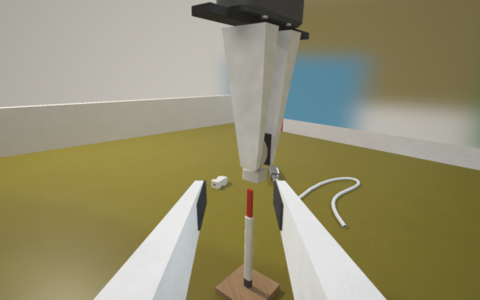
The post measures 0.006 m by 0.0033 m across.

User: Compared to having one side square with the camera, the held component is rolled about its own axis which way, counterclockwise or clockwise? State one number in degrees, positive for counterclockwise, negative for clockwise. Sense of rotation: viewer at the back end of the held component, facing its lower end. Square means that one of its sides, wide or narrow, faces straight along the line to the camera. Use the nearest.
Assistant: -36
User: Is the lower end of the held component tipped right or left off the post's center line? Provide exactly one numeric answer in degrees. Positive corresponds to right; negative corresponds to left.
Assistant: 1
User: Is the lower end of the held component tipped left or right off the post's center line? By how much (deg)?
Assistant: 1° right
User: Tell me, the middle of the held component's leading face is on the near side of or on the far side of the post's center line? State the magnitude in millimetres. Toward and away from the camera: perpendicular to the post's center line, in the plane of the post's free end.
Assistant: Unclear from this view: somewhere between 1 mm to the near side and 9 mm to the far side. A closer look or another angle would help.
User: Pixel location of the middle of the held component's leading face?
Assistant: (254, 179)
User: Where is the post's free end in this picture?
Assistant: (250, 189)
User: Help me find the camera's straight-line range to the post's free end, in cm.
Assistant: 24.9 cm
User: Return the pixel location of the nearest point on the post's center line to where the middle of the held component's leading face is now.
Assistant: (250, 179)
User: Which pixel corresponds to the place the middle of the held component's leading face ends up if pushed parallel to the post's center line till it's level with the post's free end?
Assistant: (254, 189)
